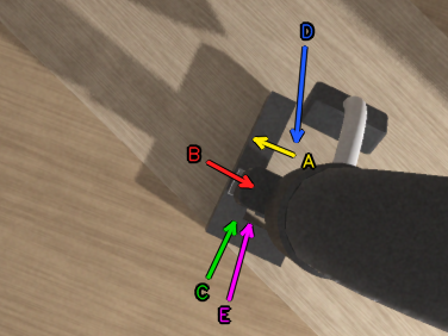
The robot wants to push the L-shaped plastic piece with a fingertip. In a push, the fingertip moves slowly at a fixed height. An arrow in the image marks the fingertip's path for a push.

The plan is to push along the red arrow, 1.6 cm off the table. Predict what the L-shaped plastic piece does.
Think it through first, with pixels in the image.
The push goes from (208, 162) to (251, 185).
In the image, it goes mostly right.
The center of mass is at (251, 186).
The push's line passes through the center of mass.
Pushing right, through the center of mass, slides it with almost no turn.
Answer: It slides along with almost no turn.
